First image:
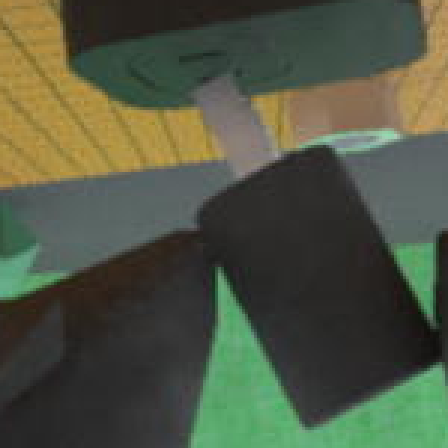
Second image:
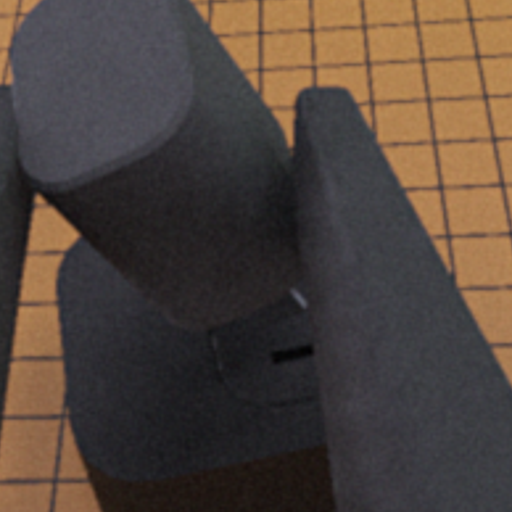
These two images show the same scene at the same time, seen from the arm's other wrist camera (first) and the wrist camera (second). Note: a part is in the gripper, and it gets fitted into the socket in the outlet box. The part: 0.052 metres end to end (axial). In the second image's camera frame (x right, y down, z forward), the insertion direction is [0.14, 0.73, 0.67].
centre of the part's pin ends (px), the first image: (219, 90)
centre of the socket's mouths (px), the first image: (211, 67)
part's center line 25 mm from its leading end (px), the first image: (295, 232)
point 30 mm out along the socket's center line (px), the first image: (237, 265)
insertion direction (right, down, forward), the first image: [-0.14, -0.99, 0.08]
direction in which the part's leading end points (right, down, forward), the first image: [-0.46, -0.88, 0.14]
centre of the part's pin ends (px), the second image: (277, 278)
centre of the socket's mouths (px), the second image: (284, 314)
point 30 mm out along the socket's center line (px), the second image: (267, 178)
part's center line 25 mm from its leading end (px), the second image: (198, 186)
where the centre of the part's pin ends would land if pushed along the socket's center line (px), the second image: (278, 288)
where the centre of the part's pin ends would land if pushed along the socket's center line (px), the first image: (217, 73)
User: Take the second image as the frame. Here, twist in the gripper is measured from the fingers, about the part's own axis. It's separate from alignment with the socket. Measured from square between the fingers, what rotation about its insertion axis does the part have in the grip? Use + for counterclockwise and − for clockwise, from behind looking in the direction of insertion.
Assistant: 9°
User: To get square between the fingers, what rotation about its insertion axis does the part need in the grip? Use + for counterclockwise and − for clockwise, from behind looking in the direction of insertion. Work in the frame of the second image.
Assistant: -9°
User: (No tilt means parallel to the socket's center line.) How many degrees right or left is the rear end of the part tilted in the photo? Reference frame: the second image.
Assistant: 20° left.
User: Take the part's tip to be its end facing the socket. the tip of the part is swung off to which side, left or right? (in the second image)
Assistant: right
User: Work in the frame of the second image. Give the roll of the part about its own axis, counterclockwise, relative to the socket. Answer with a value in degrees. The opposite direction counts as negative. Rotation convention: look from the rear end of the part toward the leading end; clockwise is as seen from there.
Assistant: -1
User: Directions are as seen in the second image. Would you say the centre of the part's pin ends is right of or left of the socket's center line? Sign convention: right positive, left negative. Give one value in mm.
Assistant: -0.4
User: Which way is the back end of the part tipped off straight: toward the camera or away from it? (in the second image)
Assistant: The back end is tipped toward the camera.
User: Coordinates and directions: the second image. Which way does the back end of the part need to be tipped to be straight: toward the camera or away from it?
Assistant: The back end needs to be tipped away from the camera.
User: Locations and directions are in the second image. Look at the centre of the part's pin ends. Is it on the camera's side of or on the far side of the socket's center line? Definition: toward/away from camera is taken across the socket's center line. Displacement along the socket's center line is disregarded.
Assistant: far side
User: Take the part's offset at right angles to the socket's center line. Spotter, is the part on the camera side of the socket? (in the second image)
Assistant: No
